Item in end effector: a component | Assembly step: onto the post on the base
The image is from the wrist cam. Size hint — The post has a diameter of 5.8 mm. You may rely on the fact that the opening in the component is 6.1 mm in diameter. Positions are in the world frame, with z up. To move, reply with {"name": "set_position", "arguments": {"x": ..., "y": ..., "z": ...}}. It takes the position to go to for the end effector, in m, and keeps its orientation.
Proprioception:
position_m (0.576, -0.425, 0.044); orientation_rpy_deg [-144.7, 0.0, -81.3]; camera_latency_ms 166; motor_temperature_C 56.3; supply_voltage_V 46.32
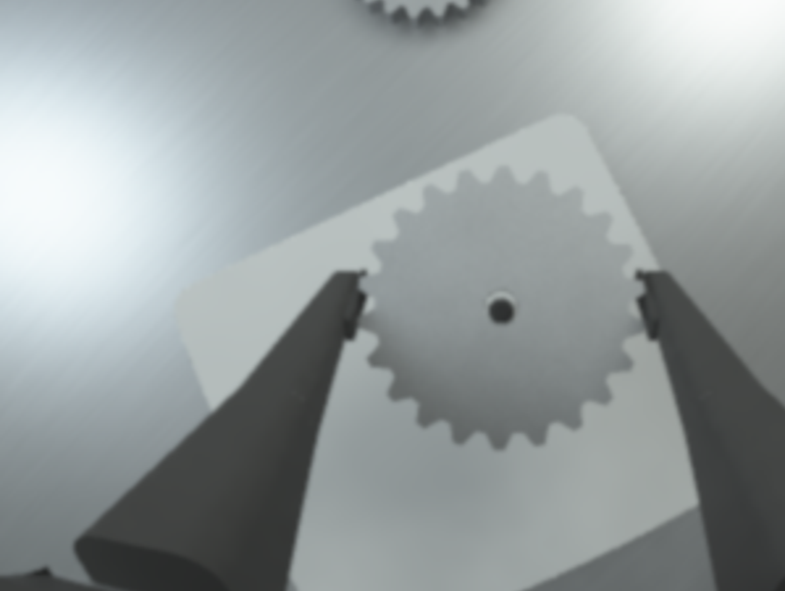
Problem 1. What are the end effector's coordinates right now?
(0.576, -0.425, 0.044)
